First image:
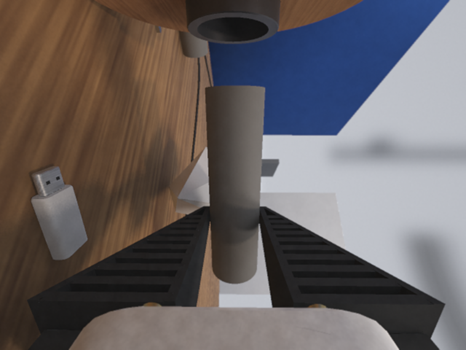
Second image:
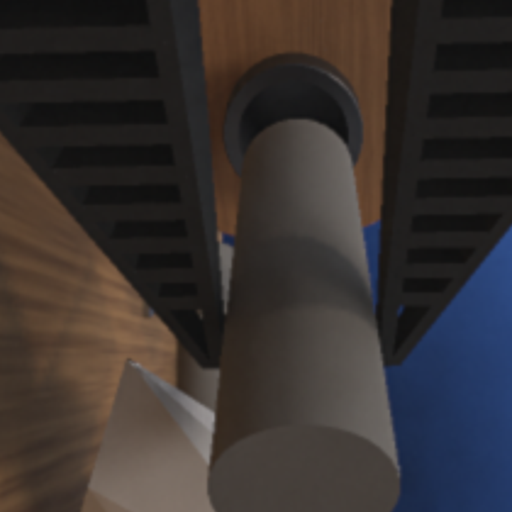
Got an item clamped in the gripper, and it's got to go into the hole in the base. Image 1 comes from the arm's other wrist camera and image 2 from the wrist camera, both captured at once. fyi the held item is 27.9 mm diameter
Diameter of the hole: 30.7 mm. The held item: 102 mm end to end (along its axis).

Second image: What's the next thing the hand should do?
It's lined up and straight, so push it straight in.
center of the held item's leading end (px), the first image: (234, 88)
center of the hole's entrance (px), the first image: (232, 31)
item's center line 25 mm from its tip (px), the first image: (234, 141)
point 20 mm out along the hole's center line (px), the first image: (232, 81)
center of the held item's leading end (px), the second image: (297, 174)
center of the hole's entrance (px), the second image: (293, 138)
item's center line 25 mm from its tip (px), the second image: (298, 223)
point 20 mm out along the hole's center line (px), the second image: (293, 170)
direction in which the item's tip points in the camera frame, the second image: [0.00, -0.68, 0.74]
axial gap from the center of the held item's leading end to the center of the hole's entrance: 22.9 mm
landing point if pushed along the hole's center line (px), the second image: (296, 137)
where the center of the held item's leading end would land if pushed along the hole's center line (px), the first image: (235, 31)
